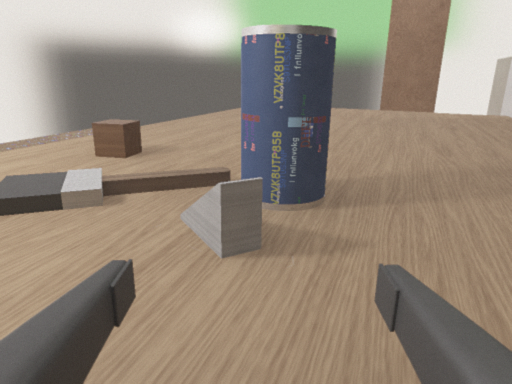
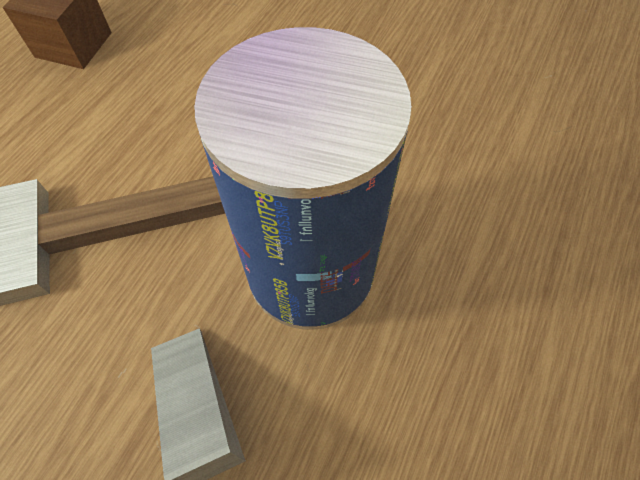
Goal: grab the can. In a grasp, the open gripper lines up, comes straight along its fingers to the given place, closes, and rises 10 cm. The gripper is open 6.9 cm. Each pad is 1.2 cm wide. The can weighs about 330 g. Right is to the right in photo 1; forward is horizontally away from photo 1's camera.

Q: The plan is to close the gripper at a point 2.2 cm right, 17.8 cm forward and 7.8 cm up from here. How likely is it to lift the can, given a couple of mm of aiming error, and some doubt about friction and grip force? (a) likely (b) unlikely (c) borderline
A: c
